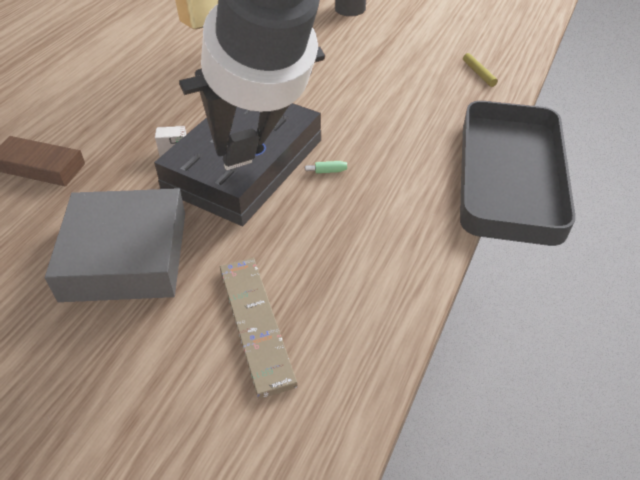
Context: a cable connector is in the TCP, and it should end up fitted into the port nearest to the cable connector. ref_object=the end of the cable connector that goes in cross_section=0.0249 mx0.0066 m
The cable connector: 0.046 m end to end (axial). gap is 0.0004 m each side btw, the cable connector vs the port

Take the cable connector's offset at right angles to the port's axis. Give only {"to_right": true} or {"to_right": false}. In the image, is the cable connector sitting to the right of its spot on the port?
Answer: {"to_right": true}
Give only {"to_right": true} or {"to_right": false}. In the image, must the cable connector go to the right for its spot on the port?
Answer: {"to_right": false}
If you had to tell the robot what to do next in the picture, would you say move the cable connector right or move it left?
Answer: I'd say move it left.
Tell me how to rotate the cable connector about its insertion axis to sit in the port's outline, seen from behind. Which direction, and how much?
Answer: Counterclockwise, 31.5 degrees
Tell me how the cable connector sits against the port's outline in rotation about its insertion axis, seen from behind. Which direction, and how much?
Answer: Clockwise, 31.5 degrees
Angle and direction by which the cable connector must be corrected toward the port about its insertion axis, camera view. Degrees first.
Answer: 31.5° counterclockwise
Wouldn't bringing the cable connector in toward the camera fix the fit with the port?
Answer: Yes
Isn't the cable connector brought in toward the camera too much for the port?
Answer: No
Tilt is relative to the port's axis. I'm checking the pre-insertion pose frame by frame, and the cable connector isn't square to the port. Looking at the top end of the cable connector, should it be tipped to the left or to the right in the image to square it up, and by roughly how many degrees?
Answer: To the left, about 9.1°
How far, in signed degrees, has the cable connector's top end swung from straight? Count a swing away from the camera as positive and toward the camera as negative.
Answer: -19.5°
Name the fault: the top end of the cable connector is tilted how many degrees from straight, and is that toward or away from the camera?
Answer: 19.5 degrees toward the camera
